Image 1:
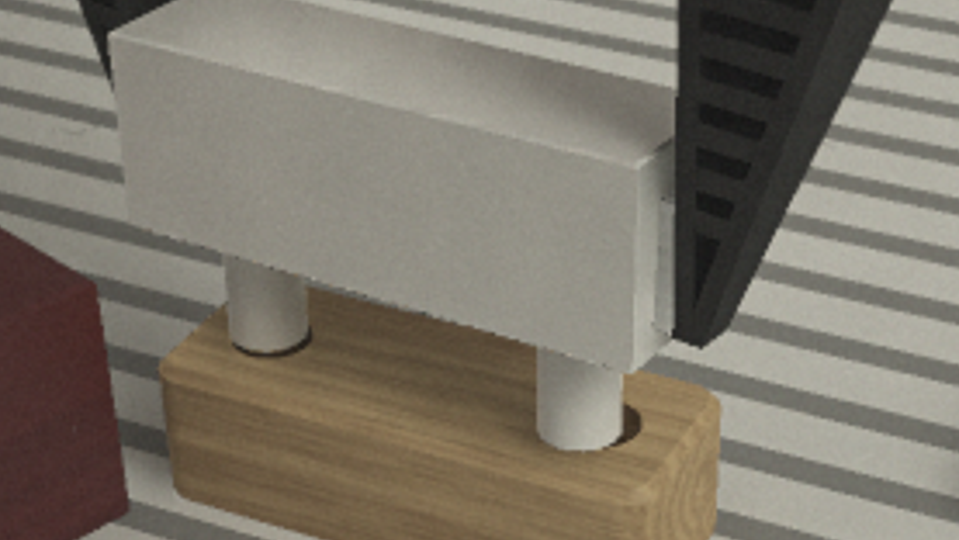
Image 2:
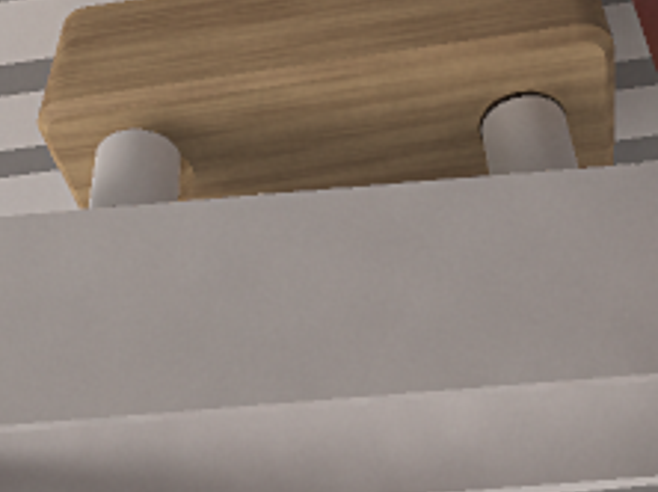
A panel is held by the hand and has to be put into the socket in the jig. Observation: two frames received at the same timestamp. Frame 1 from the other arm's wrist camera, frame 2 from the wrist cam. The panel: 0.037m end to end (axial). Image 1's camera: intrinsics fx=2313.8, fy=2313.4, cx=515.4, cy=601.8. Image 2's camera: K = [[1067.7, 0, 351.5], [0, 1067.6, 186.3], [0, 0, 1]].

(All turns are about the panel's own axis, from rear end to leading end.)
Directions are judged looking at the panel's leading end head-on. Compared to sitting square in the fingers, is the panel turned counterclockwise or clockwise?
clockwise
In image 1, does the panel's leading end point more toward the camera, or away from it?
away
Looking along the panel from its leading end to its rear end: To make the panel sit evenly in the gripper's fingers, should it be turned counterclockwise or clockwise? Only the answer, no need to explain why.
counterclockwise
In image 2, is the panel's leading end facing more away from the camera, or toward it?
away
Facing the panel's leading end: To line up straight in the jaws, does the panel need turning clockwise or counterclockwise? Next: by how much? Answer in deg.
counterclockwise, 4°
